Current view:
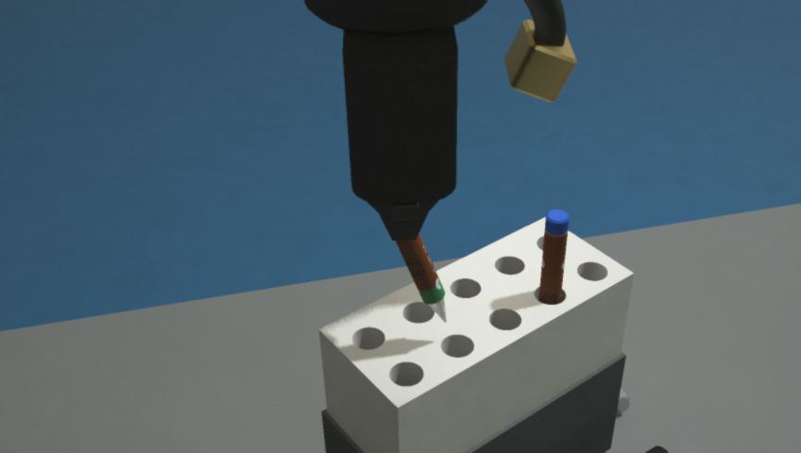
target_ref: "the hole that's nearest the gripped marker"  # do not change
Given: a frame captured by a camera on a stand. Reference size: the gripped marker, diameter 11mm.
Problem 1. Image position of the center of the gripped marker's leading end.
x=445, y=321
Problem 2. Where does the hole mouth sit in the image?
x=457, y=345
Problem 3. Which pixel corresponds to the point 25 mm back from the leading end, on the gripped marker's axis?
x=427, y=282
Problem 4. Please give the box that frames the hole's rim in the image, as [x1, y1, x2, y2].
[440, 334, 474, 357]
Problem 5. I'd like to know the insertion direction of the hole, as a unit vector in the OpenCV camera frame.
[0.02, 0.81, 0.59]
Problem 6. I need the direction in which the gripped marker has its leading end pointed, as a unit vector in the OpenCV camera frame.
[0.35, 0.77, 0.54]
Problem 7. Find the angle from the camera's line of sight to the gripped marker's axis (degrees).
51
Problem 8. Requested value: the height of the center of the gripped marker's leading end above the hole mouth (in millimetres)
10.9
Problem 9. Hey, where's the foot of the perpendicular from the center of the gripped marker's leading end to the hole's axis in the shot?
x=457, y=328
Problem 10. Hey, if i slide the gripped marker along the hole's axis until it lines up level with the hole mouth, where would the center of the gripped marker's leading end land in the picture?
x=445, y=338
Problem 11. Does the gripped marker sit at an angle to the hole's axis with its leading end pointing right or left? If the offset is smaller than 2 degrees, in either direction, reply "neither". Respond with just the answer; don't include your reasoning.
Right
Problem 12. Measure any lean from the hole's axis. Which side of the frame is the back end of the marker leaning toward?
Left
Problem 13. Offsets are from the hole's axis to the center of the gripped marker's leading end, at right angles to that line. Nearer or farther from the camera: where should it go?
nearer
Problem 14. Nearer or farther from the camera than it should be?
farther
